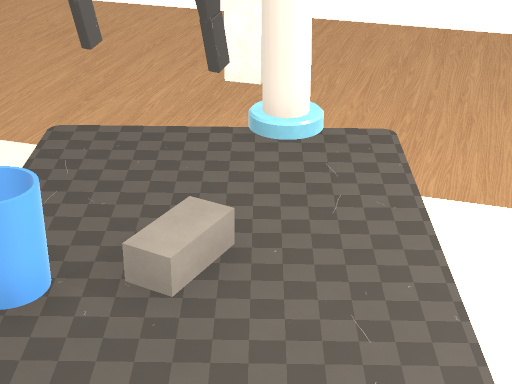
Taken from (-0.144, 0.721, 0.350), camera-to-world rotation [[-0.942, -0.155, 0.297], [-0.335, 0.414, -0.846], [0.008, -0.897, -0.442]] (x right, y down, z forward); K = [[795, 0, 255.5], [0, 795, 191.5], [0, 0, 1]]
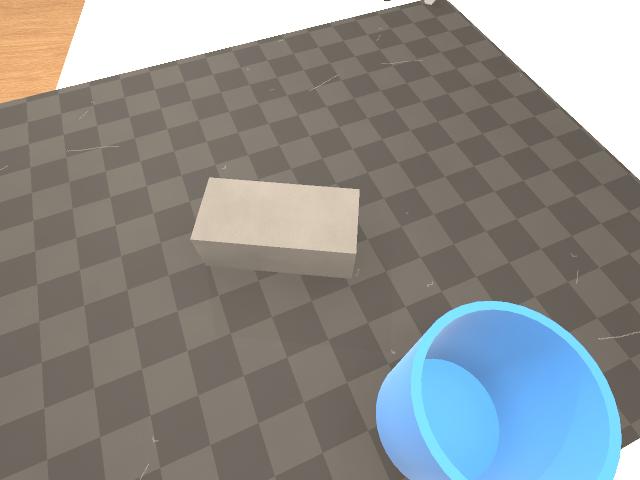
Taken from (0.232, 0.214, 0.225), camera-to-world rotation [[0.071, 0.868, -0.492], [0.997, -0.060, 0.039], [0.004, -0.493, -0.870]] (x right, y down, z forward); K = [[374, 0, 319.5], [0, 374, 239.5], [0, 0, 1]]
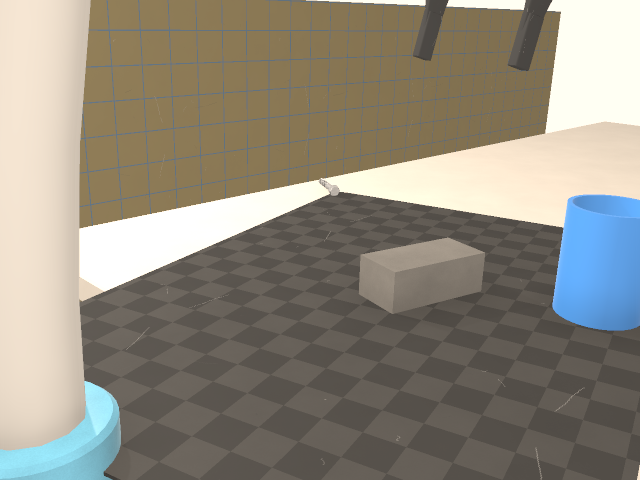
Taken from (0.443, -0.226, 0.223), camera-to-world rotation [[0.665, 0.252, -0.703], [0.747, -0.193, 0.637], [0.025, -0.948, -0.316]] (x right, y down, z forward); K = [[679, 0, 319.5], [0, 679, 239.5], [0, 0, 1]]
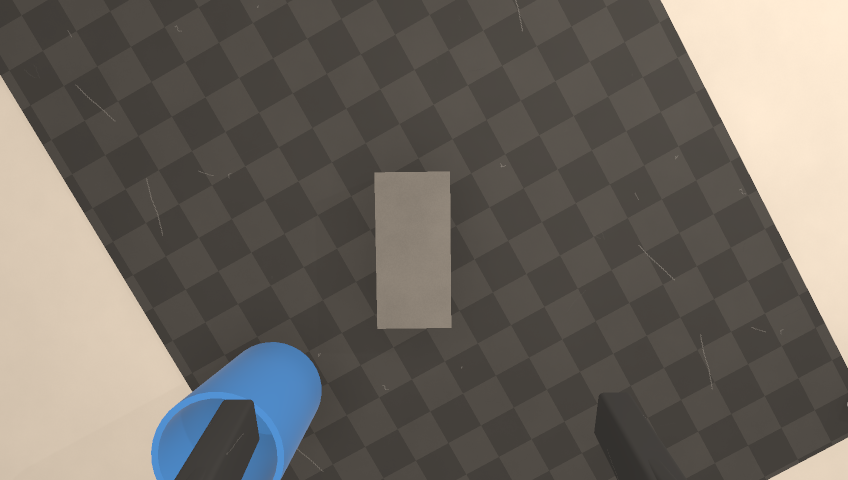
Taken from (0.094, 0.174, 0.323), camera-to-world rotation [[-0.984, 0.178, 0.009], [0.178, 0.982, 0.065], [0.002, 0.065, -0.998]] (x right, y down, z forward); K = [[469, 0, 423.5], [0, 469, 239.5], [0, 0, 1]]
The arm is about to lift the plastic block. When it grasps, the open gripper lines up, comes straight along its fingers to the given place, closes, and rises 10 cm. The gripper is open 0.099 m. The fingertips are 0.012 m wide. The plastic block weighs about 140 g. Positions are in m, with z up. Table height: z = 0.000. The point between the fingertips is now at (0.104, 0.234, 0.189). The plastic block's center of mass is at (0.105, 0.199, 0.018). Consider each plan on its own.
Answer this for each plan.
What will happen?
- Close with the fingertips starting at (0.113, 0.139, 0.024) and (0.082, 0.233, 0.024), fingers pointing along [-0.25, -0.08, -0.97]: A finger hits the plastic block on the way in.
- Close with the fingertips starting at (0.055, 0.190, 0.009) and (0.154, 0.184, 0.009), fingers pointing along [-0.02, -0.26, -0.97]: It's held firmly, and lifts cleanly.
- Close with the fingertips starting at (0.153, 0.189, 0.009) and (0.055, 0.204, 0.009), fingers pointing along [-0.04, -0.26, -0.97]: It's held firmly, and lifts cleanly.
